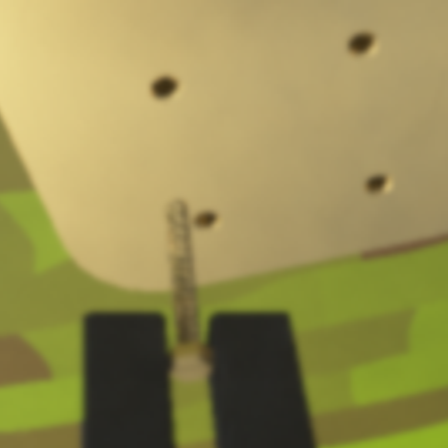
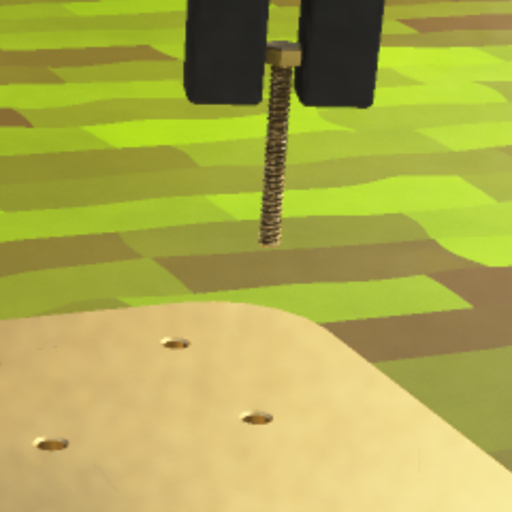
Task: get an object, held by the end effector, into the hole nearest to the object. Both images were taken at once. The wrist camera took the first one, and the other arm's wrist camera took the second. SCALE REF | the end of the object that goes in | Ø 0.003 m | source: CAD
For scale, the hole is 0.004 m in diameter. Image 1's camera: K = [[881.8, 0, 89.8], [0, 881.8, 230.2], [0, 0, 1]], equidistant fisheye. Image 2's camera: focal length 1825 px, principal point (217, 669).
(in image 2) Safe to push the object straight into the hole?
Yes. It's lined up and straight, so guide it straight in.
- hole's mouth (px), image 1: (165, 88)
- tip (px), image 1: (176, 206)
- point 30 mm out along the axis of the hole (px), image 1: (180, 234)
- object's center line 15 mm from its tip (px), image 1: (184, 295)
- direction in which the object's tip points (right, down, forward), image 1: [0.00, -0.72, 0.70]
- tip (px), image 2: (269, 244)
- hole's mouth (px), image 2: (256, 417)
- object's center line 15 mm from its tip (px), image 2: (277, 130)
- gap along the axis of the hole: 24.7 mm
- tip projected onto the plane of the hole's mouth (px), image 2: (257, 416)
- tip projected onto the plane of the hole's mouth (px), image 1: (164, 90)
